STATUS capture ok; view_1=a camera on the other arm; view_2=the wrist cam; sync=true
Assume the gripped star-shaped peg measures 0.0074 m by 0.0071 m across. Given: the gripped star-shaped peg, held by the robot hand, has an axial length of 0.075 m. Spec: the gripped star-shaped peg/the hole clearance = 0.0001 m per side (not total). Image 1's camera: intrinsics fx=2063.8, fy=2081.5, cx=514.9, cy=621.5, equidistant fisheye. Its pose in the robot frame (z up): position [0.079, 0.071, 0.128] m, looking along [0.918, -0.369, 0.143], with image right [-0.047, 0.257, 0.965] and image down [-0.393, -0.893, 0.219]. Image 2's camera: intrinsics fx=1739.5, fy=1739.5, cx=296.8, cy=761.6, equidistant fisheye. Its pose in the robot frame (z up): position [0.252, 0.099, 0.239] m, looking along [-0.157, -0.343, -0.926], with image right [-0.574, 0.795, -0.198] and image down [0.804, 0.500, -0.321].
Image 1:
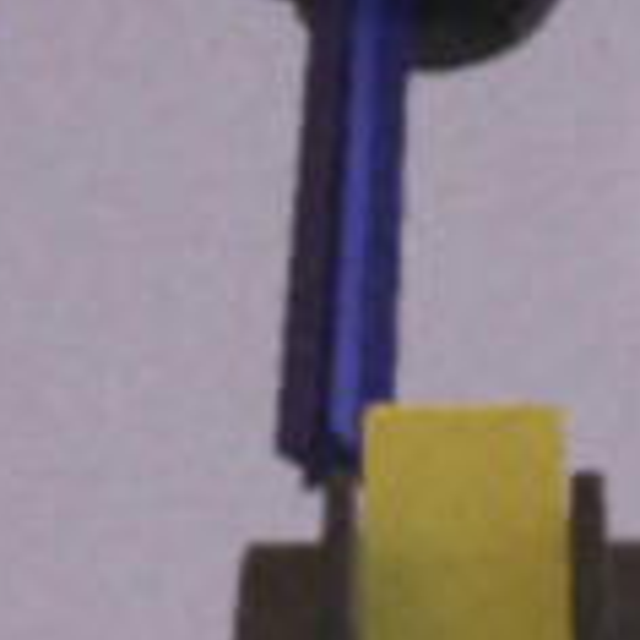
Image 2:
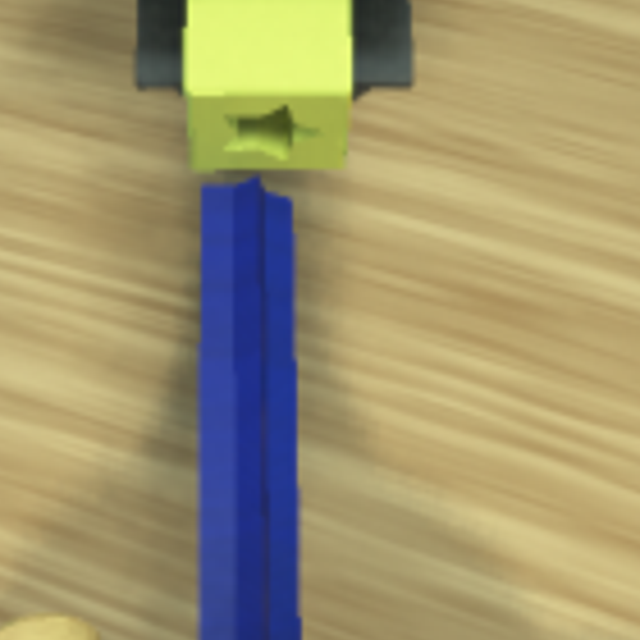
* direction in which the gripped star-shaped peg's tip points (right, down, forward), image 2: [-0.02, -0.98, 0.21]
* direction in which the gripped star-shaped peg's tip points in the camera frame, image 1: [0.00, 0.86, -0.51]
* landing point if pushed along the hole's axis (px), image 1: [334, 479]
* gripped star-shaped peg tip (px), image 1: [334, 464]
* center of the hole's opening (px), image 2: [268, 133]
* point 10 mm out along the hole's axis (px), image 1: [462, 330]

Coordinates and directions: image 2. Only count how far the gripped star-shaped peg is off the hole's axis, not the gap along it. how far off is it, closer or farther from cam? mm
farther, 8 mm

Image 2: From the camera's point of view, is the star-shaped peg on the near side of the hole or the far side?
The far side.
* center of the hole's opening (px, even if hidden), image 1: [463, 459]
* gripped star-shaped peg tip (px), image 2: [242, 199]
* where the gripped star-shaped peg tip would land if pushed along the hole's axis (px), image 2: [242, 187]
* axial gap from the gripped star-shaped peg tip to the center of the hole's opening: 1 mm
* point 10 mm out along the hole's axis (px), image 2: [270, 250]

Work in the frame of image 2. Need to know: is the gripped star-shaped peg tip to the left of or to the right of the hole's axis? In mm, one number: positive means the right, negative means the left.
-2

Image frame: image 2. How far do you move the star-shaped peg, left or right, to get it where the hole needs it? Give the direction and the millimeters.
2 mm right
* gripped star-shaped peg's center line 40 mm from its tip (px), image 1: [361, 19]

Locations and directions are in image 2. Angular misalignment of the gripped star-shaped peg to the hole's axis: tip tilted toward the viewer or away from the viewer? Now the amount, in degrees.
away, 1 deg
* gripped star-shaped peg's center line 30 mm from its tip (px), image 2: [244, 563]
